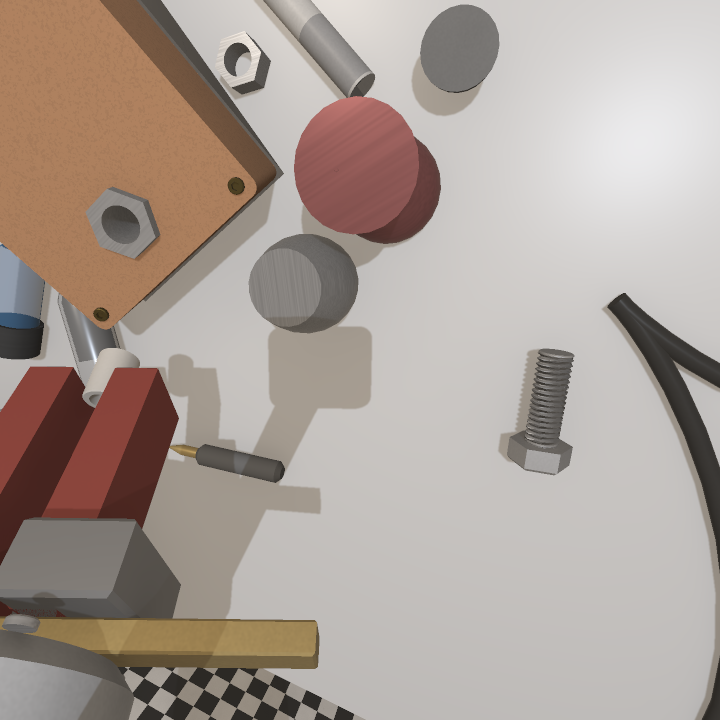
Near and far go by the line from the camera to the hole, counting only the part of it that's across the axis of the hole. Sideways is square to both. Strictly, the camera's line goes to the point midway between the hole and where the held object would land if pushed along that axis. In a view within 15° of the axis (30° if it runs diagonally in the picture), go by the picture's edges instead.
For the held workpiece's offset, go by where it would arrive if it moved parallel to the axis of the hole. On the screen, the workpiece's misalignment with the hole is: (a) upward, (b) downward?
(b) downward
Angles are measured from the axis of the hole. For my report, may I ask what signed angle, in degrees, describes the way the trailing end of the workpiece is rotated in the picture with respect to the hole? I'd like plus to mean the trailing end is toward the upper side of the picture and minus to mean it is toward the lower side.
-20.8°
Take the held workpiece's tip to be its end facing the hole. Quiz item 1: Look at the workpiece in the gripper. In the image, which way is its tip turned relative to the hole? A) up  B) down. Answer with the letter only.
A
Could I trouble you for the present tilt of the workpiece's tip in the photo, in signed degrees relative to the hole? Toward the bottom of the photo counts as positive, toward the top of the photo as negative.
-20.8°
